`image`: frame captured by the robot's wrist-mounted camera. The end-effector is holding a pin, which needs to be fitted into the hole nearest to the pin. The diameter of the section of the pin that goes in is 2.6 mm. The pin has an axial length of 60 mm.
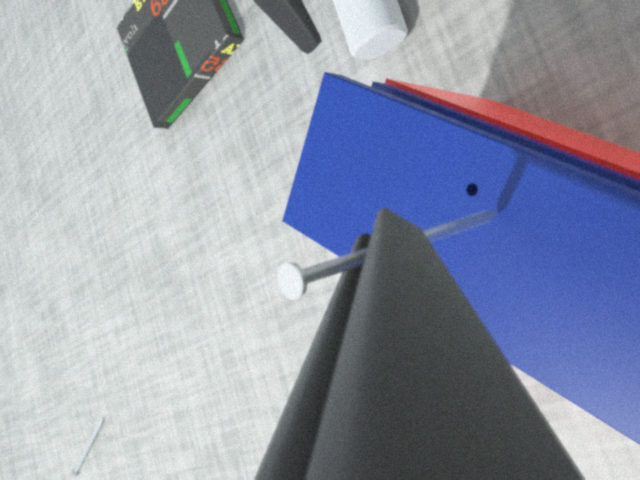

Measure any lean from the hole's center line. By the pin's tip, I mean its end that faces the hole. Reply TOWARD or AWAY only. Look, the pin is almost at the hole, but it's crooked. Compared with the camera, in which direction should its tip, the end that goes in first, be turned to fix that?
AWAY
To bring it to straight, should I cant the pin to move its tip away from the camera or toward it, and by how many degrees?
Tip away from the camera, 3°
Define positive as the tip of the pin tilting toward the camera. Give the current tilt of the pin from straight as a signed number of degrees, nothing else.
3
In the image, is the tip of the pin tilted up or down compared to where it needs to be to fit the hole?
up
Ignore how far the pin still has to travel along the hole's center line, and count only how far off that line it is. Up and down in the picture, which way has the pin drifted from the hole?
Down
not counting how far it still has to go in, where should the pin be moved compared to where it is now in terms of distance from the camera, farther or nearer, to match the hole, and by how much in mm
farther, 6 mm
